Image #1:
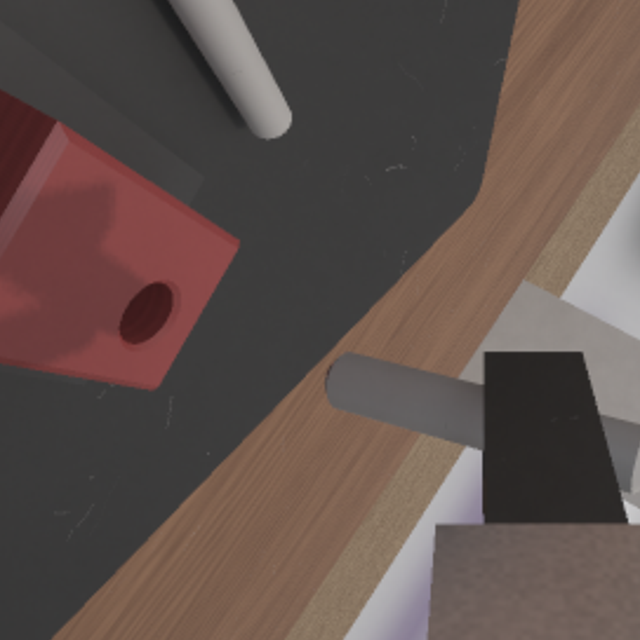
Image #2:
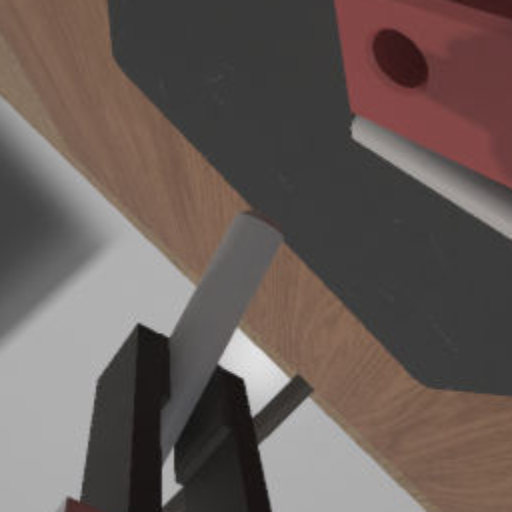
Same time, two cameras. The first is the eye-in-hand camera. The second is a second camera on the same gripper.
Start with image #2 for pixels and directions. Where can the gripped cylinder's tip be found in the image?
(264, 218)

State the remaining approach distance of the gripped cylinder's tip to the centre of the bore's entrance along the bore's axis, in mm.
42.2 mm

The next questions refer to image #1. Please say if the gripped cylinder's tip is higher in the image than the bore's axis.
yes

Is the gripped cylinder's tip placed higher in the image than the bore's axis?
yes

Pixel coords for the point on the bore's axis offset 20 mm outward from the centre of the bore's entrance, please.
(227, 361)

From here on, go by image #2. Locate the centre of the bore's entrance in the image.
(395, 62)

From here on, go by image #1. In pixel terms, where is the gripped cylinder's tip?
(336, 378)

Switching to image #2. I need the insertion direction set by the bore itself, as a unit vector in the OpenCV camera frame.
[0.73, -0.68, 0.11]

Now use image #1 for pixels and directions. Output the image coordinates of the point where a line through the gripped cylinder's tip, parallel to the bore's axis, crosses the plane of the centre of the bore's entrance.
(170, 281)

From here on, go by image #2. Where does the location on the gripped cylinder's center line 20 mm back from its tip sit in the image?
(220, 300)

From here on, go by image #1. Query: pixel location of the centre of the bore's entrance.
(151, 316)

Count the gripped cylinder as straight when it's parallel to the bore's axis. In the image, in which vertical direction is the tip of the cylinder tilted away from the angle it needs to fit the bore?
Down

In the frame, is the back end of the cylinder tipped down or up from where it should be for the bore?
up

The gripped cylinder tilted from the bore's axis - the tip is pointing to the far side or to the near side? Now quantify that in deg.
14 degrees to the far side

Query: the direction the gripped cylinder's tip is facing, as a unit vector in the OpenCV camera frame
[-0.90, -0.23, 0.38]

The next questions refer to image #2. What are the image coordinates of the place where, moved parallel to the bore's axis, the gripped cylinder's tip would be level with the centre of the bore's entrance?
(398, 92)

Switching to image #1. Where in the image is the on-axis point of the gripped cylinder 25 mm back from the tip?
(446, 408)

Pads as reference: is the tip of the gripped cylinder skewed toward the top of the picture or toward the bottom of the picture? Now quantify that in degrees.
0 degrees

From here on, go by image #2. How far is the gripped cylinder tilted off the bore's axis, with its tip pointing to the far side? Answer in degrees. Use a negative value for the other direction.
-3

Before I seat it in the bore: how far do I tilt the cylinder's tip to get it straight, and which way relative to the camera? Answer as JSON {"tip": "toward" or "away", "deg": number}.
{"tip": "away", "deg": 3}
